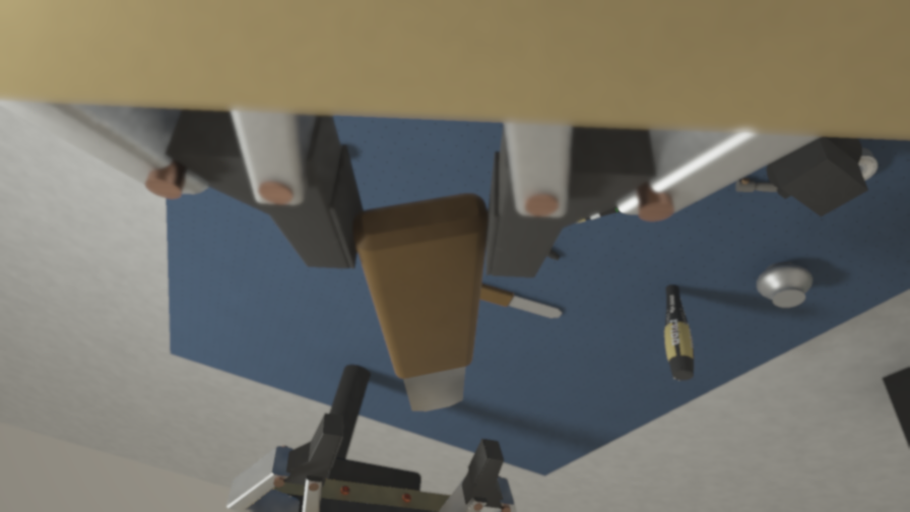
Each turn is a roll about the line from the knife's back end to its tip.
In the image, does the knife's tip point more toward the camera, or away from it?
away

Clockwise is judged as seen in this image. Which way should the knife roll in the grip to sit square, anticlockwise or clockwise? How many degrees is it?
clockwise, 15°

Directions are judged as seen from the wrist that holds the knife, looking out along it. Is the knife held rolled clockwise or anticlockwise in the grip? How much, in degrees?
anticlockwise, 15°
